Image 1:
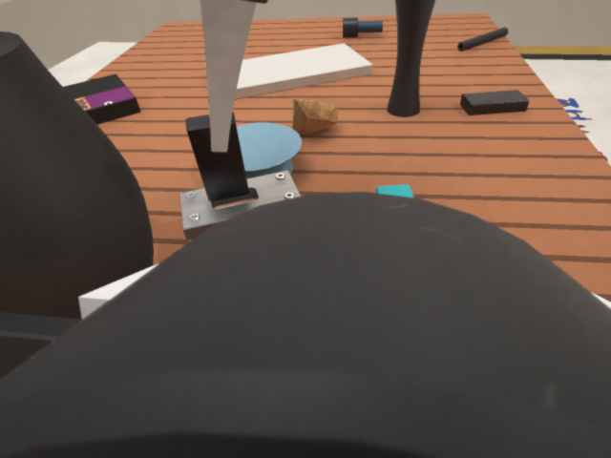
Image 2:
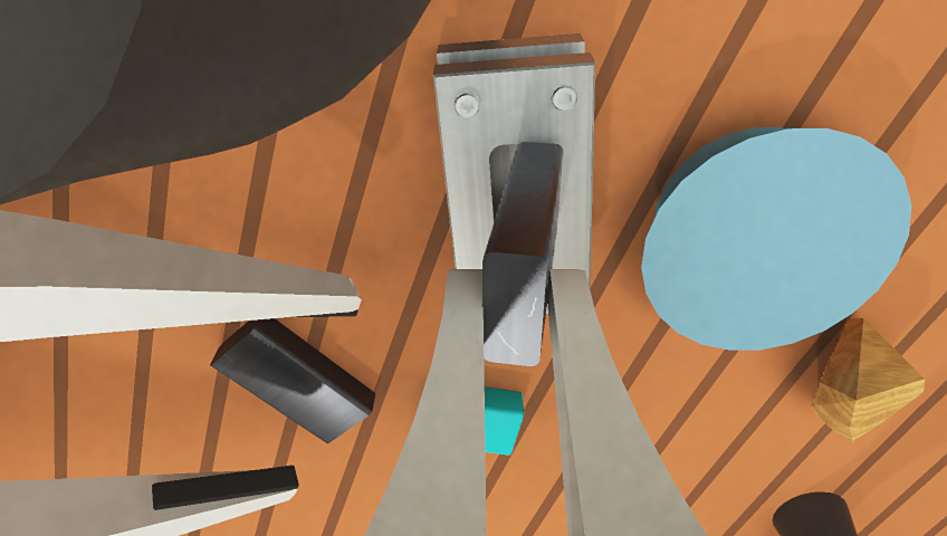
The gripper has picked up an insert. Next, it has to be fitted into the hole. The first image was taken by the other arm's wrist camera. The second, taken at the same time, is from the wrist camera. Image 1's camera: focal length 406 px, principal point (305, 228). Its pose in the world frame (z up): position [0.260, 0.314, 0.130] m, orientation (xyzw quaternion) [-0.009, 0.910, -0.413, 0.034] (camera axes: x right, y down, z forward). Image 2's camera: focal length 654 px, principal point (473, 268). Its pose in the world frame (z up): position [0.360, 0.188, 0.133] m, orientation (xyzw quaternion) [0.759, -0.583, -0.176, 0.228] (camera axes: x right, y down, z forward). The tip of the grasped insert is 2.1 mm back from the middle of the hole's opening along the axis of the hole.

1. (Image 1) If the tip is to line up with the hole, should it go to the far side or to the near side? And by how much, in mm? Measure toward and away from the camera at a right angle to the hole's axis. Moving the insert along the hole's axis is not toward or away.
Near side, 3.0 mm

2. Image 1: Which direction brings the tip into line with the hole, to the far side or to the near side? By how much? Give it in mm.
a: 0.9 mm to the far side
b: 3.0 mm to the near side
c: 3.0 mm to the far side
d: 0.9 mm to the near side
b

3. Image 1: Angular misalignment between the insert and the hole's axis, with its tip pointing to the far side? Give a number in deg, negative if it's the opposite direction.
10

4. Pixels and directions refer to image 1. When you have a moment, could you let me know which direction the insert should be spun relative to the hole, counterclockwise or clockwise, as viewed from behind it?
Counterclockwise

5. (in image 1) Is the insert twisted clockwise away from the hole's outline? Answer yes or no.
Yes

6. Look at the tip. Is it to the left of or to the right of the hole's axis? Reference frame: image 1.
Left

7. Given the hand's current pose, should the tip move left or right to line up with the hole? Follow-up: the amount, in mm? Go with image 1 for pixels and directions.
Right, 2.2 mm
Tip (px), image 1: (228, 191)
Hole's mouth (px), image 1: (234, 198)
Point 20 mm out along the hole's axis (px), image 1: (226, 160)
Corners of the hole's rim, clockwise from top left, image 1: (209, 196), (255, 186), (259, 199), (212, 210)
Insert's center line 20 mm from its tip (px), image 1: (219, 158)
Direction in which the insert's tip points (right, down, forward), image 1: [0.03, 0.63, 0.77]
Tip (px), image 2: (537, 190)
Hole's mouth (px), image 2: (520, 196)
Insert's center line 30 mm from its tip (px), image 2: (519, 276)
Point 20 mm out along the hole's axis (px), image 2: (527, 250)
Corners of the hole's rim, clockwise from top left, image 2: (488, 145), (548, 141), (550, 241), (495, 245)
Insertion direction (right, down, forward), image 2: [0.00, -0.55, 0.83]
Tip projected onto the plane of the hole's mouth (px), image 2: (536, 185)
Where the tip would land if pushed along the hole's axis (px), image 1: (229, 195)

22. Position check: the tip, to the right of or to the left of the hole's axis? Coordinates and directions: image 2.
Right

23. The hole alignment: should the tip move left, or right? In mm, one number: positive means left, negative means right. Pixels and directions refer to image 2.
3.3

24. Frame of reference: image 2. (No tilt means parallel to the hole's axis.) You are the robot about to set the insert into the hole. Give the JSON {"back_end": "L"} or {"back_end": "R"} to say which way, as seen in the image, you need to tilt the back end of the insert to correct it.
{"back_end": "R"}
